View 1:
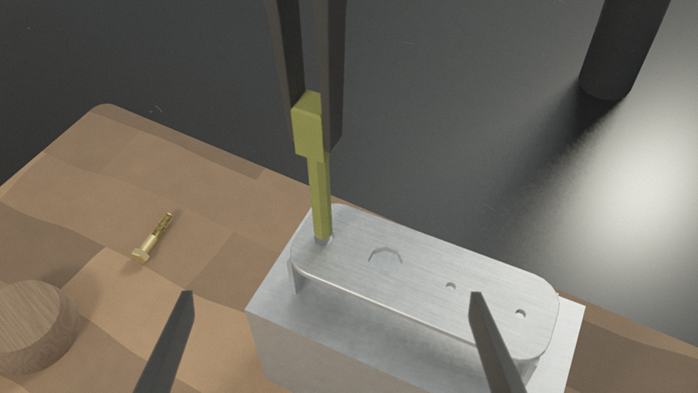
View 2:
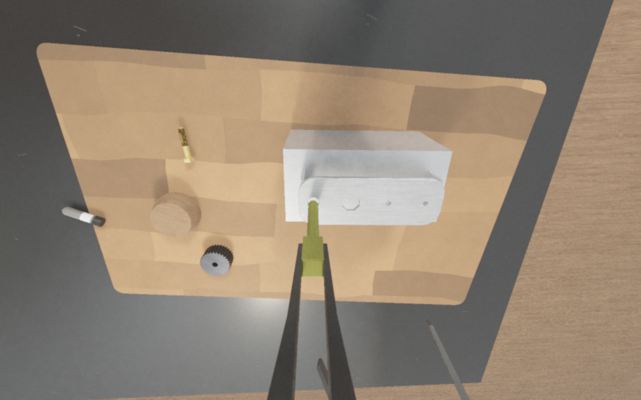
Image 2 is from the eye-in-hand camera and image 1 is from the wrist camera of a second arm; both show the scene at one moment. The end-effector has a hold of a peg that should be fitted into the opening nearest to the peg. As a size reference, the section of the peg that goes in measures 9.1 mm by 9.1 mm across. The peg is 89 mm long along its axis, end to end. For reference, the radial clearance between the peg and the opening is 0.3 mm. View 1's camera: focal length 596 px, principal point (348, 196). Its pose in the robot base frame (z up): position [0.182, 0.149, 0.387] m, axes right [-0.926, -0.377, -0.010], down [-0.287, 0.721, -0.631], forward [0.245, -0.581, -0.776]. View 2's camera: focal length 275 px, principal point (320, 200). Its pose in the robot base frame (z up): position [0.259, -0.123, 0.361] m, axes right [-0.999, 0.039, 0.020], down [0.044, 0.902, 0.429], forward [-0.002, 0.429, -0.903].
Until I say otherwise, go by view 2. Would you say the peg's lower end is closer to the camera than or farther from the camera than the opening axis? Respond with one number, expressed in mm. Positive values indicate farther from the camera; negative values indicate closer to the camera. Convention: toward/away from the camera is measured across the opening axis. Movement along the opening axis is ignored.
0.1
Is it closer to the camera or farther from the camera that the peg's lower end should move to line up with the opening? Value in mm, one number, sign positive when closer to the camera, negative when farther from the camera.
0.1
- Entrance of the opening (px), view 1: (323, 236)
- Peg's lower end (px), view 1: (323, 232)
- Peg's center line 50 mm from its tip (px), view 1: (318, 167)
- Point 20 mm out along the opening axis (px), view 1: (322, 213)
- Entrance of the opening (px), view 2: (313, 202)
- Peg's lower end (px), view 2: (313, 204)
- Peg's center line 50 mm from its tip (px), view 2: (312, 234)
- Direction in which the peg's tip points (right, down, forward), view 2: [-0.02, -0.43, 0.90]
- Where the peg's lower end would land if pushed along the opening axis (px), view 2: (313, 202)
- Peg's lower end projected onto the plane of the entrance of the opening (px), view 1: (323, 237)
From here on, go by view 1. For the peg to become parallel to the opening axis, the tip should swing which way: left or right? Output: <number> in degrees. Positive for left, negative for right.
0
